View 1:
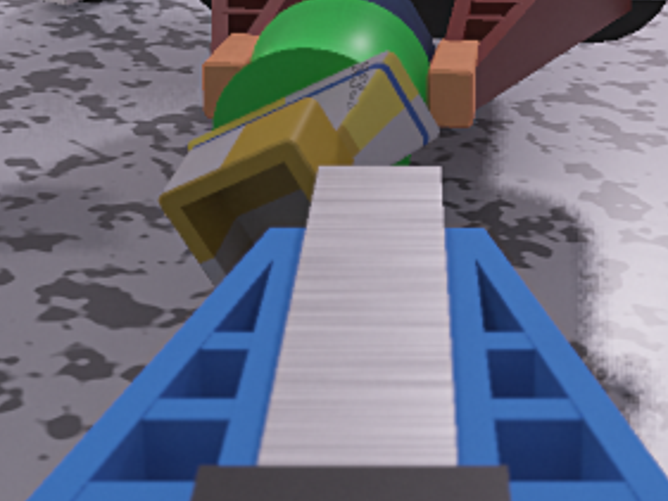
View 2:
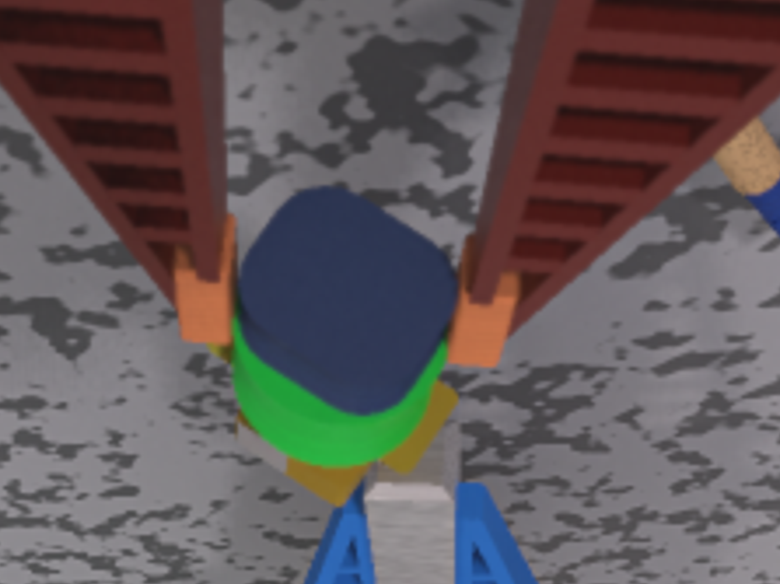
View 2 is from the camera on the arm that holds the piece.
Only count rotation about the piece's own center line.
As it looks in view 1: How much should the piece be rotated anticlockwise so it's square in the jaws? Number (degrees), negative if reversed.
-28
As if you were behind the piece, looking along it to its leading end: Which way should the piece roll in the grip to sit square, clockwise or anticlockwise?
anticlockwise
